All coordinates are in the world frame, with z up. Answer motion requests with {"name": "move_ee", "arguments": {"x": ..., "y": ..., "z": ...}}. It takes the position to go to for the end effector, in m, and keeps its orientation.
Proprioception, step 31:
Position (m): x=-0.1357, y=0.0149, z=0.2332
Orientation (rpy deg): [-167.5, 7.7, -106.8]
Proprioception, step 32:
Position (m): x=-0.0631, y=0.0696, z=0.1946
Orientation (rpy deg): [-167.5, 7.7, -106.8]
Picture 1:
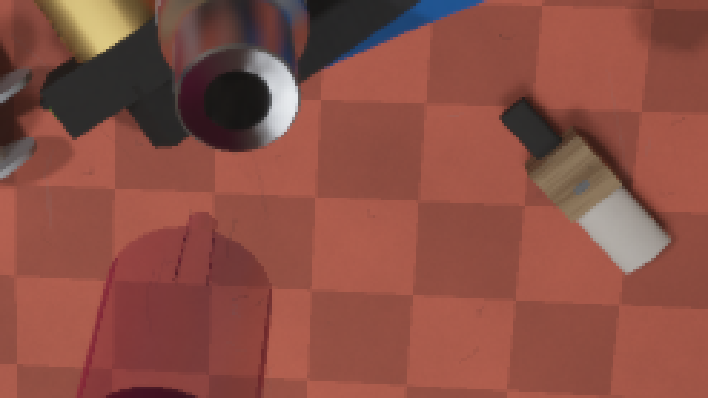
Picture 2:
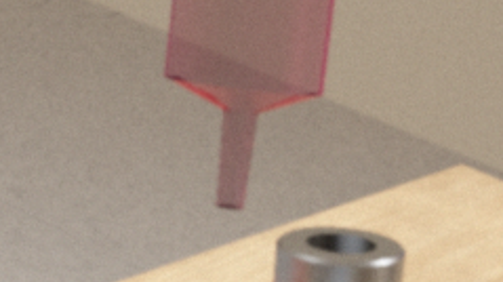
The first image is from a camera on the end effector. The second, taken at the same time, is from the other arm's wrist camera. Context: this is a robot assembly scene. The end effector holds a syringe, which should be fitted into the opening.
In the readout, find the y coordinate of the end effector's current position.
0.0696 m
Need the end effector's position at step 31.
x=-0.1357, y=0.0149, z=0.2332
